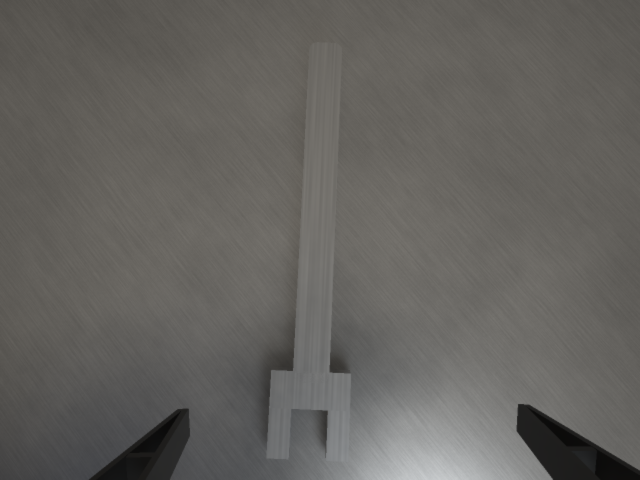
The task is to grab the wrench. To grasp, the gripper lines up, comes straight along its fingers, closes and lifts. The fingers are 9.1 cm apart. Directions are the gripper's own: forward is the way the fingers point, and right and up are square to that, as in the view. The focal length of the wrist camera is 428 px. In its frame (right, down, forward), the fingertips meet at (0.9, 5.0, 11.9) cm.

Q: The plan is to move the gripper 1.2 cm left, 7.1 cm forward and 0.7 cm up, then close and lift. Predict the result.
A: It's held firmly, and lifts cleanly.
